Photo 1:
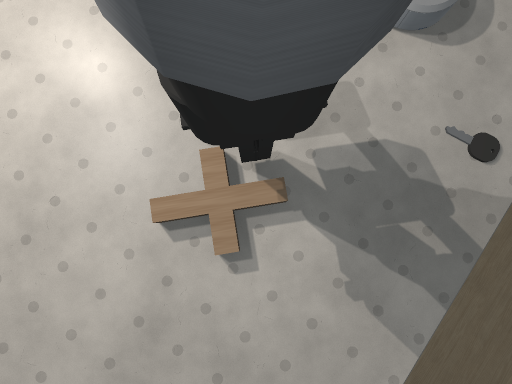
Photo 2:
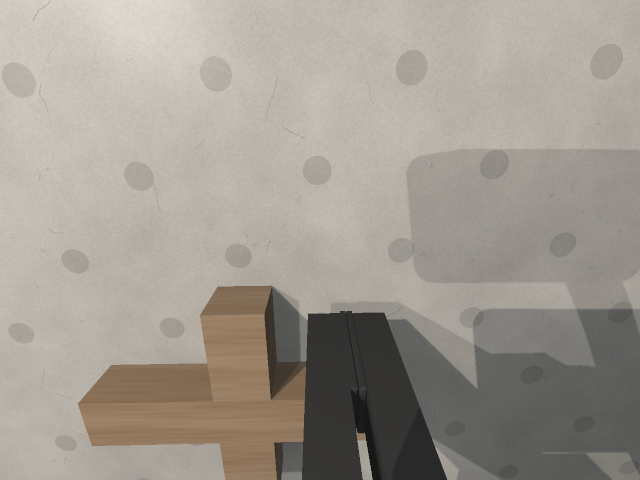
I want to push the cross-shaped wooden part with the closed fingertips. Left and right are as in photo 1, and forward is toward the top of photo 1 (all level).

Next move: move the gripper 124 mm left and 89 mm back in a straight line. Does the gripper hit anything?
Yes
